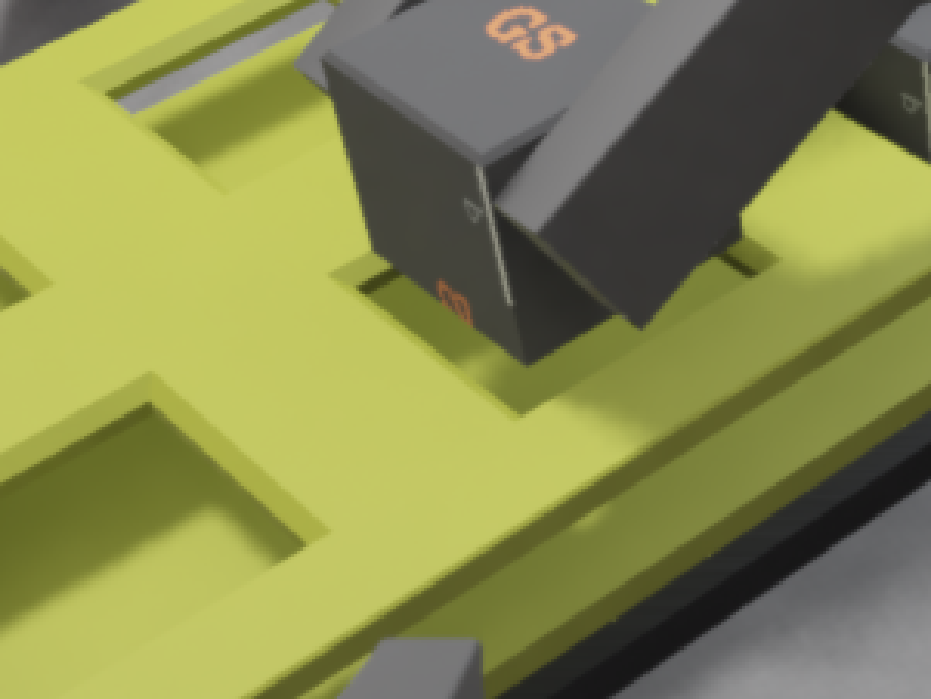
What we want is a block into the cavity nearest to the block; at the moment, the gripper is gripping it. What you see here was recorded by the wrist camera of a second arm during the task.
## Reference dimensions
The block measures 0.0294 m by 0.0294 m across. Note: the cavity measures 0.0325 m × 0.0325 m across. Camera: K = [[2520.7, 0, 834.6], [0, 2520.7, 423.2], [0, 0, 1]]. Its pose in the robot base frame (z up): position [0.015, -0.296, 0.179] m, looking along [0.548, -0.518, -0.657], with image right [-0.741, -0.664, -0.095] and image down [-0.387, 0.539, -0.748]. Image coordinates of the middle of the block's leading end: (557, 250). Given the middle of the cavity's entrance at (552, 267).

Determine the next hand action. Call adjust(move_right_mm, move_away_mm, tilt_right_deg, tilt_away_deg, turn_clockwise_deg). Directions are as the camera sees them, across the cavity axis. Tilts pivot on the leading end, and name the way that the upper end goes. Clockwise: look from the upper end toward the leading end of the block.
adjust(-1.0, 0.5, 0, 0, 0)
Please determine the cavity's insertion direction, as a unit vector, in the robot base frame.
[0.00, 0.00, -1.00]
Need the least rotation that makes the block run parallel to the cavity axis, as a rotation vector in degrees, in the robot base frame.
[0, 0, 0]
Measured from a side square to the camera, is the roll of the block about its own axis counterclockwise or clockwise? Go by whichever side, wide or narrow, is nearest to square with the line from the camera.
Counterclockwise
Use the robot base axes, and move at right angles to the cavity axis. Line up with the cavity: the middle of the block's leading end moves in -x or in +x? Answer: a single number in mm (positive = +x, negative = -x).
+1
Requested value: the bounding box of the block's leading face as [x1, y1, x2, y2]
[383, 146, 734, 366]
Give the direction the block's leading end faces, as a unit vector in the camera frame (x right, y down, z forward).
[0.09, 0.75, 0.66]
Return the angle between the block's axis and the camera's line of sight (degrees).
54°
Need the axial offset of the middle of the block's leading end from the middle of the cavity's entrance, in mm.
2 mm
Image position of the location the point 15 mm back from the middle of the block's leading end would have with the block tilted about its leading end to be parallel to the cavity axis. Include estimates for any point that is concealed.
(534, 138)
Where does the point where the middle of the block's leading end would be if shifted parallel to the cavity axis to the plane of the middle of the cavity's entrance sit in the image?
(561, 268)
